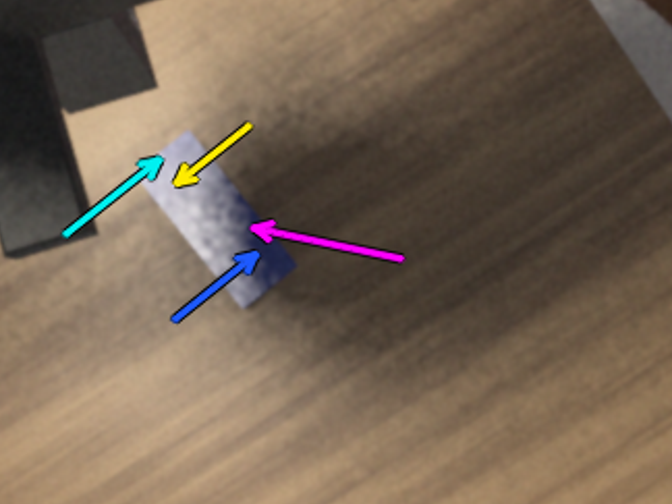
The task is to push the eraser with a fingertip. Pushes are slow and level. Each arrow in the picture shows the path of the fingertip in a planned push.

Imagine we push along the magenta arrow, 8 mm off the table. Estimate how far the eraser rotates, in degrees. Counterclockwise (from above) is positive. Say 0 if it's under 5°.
-22
